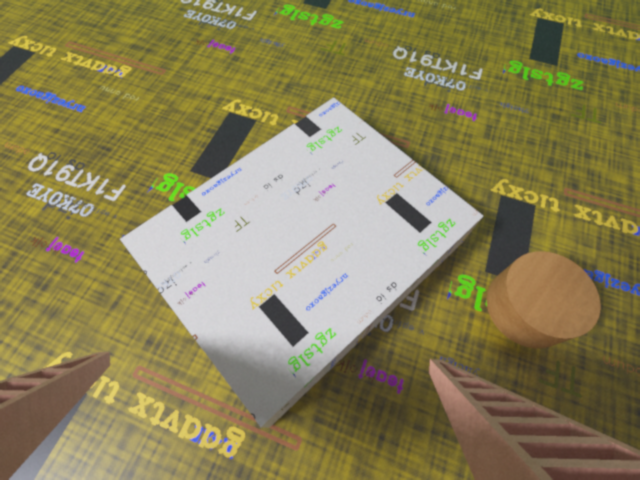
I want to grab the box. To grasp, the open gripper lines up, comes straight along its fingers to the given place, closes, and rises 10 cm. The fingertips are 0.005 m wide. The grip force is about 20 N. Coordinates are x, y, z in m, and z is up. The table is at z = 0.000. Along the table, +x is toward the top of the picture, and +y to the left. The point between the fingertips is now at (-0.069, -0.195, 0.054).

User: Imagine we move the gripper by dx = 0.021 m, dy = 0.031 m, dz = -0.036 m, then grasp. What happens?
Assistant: A finger hits the box on the way in.

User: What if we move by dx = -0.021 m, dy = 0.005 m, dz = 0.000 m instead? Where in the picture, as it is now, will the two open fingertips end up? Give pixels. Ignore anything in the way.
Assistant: (79, 425) and (423, 433)
